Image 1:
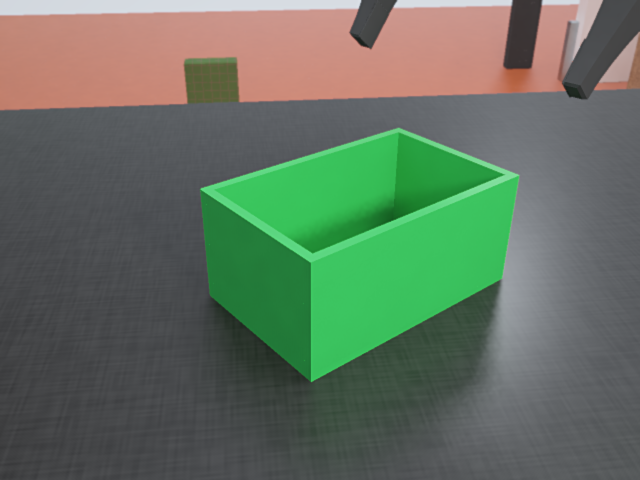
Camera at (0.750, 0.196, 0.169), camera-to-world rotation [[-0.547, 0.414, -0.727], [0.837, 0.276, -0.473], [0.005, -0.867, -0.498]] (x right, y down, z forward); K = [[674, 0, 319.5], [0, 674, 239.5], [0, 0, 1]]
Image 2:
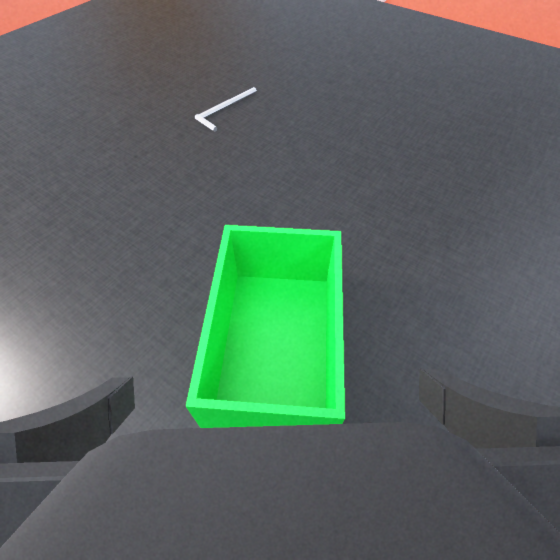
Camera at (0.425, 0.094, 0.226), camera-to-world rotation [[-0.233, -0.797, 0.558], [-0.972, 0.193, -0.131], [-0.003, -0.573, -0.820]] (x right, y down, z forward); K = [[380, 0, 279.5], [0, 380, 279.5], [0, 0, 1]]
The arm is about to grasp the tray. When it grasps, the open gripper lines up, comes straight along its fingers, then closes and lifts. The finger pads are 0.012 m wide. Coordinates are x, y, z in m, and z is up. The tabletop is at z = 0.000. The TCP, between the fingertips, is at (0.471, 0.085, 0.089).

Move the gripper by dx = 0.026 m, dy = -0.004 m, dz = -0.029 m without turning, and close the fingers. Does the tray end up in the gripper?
No

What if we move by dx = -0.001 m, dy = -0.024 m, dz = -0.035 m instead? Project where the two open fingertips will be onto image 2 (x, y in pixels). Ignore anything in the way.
(214, 409) and (446, 402)

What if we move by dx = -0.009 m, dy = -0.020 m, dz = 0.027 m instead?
(174, 376) and (519, 367)
